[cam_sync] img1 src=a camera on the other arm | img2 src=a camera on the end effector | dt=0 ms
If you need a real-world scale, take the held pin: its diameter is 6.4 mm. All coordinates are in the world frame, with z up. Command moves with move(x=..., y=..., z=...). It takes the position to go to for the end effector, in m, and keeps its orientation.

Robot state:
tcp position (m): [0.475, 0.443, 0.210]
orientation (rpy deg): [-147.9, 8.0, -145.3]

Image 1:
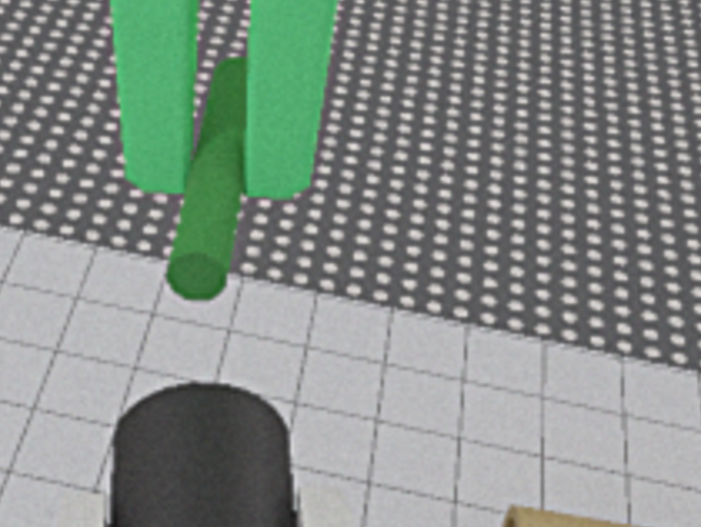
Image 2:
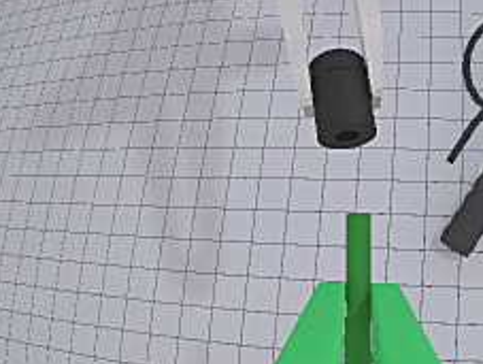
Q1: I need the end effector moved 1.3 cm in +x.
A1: move(x=0.488, y=0.443, z=0.210)
